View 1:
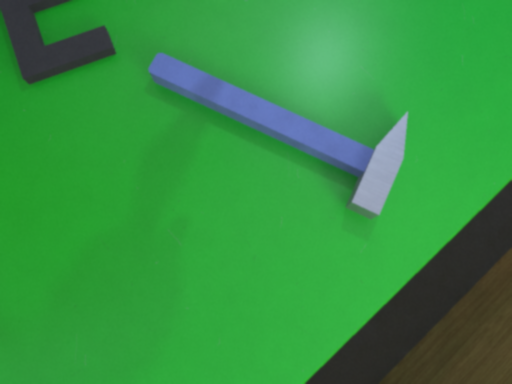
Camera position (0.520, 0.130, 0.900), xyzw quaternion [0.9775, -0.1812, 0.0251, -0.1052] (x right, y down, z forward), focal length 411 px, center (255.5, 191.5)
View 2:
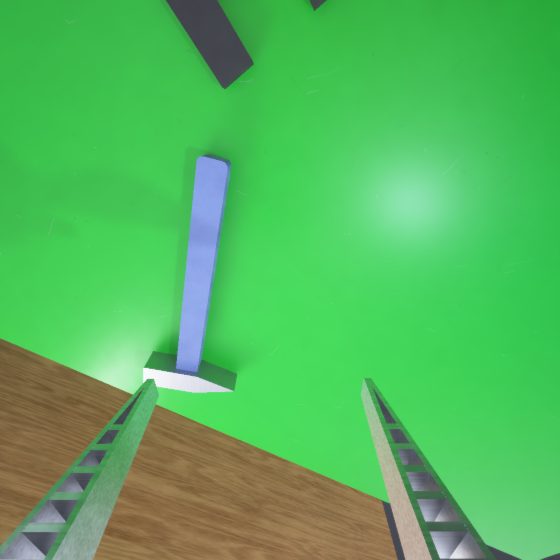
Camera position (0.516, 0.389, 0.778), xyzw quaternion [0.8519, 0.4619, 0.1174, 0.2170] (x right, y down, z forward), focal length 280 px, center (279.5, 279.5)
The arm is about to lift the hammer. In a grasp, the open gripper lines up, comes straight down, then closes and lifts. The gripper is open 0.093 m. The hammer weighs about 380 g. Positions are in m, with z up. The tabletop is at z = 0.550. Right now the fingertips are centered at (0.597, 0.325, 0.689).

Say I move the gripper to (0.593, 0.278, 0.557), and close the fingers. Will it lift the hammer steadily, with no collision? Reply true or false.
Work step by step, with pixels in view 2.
Open fingertips: (172, 285) and (275, 285)
Their height above the table: 0.007 m
Way in: clear.
The fingers overlap it by 0.011 m from their tips.
Width at the pads: 0.029 m
Once gripped, the pads press on it about 25° from head-on.
Weight: about 380 g
Center of mass: (185, 363), 0.095 m horizontally from the middle of where it's gripped
That's more twist than the pads can resist.
Answer: false
